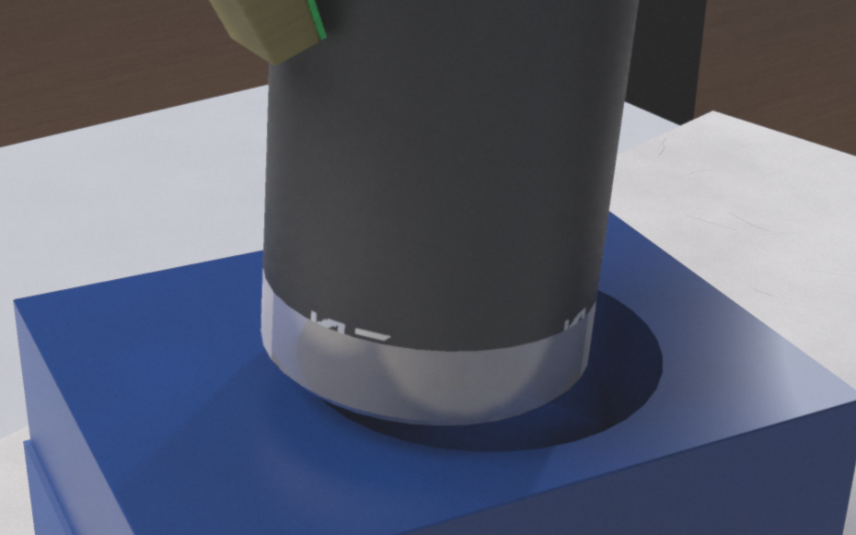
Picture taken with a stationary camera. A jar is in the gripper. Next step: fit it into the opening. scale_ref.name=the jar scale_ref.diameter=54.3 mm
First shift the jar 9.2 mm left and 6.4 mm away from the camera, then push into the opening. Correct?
Not yet. That move goes the wrong way. Tilt the jar's tail end 3.1° left, pivoting on its bottom. Shift the jar 9.2 mm right and 6.4 mm away from the camera. Then slide it straight in.
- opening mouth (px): [479, 347]
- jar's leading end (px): [424, 344]
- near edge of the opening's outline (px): [479, 451]
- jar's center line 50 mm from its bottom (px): [449, 56]
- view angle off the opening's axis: 59.3°
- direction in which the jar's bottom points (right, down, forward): [-0.08, 0.90, 0.44]
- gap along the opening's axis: 3.9 mm
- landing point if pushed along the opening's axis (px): [424, 365]
